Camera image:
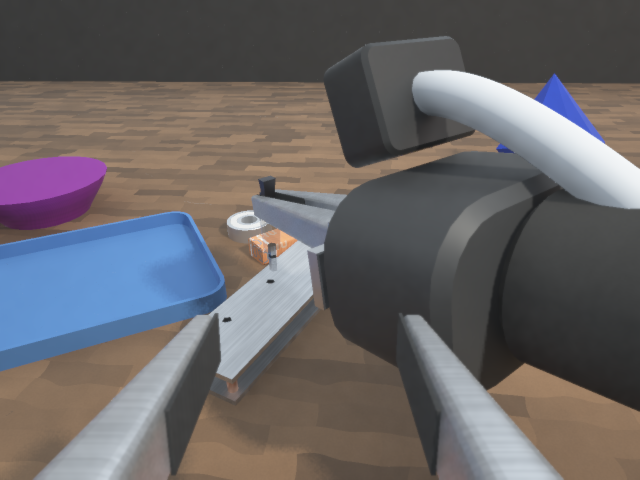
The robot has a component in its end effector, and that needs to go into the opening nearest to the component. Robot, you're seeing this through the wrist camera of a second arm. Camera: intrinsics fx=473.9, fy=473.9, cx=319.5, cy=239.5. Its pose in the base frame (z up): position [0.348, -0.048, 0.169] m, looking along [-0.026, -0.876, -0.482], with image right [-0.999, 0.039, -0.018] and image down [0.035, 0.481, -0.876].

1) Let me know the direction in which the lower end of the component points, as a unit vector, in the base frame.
[0.00, 0.00, -1.00]

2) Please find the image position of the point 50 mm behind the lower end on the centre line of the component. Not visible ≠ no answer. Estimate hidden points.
(267, 189)

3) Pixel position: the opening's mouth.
(270, 281)

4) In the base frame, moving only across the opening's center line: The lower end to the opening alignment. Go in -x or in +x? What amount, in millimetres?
+x, 2.1 mm

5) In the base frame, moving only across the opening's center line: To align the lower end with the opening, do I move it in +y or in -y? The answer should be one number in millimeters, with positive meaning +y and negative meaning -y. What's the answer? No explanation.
4.3

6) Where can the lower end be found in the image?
(273, 269)

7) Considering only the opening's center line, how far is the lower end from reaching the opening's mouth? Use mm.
5.4 mm

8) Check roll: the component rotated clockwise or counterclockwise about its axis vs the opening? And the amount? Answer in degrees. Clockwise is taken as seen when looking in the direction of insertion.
Can't tell exactly from this view: probably between 33 deg clockwise and 18 deg counterclockwise. I'd look again from closer, or from another side.

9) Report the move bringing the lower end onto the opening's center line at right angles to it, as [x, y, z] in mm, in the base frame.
[2.1, 4.3, 0.0]

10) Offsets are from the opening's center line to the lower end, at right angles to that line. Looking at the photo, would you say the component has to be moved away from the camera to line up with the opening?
No

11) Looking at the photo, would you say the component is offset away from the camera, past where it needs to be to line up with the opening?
Yes

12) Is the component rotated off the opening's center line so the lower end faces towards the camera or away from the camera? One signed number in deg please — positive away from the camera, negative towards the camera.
0

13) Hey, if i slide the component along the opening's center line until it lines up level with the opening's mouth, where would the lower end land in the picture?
(274, 277)

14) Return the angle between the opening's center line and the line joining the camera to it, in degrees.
57 deg

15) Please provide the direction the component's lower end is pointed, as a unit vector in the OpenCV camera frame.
[0.02, 0.88, 0.48]

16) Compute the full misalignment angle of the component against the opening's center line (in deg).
0 deg
